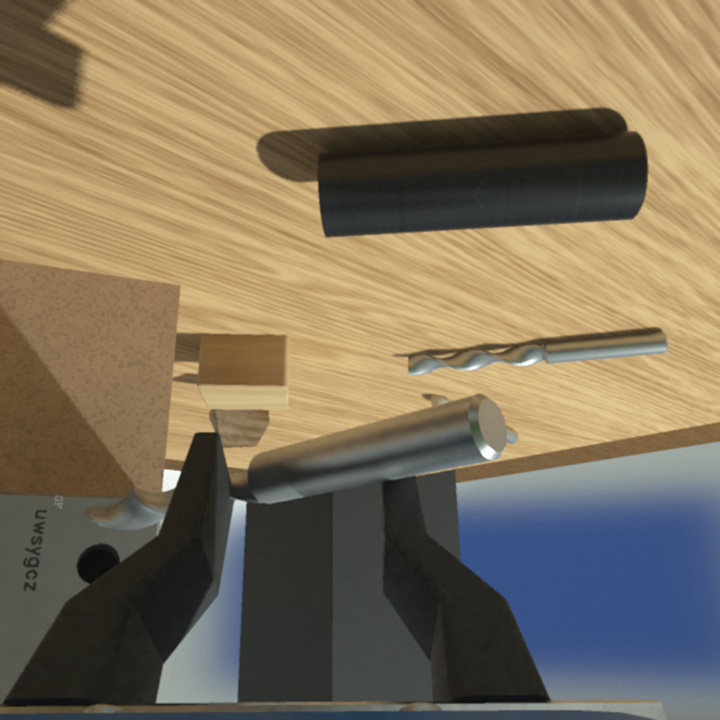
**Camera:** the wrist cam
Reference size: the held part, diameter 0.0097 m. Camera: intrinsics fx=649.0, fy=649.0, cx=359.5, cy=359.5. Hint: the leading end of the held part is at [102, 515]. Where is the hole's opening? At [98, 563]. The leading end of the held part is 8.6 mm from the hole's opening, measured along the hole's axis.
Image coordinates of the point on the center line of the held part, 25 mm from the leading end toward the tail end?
[158, 502]
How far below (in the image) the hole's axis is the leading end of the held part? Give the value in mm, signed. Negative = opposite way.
-11.0
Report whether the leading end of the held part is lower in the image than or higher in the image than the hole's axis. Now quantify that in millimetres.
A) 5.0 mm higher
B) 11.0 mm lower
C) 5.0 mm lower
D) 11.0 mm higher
D
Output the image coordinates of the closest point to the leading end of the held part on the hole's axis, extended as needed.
[98, 562]
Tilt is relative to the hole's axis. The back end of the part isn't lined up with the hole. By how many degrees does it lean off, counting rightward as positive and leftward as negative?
+27°
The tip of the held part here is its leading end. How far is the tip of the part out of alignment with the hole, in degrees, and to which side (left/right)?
27 degrees, left
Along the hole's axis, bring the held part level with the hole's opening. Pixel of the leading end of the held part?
[101, 519]
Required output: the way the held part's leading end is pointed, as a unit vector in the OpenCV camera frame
[-0.75, 0.26, 0.61]
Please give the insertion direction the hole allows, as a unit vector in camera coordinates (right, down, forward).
[-0.36, 0.32, 0.88]
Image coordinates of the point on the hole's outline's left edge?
[76, 563]
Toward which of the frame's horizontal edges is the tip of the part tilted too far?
Toward the bottom edge
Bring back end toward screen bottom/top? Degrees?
Toward screen bottom, 2°
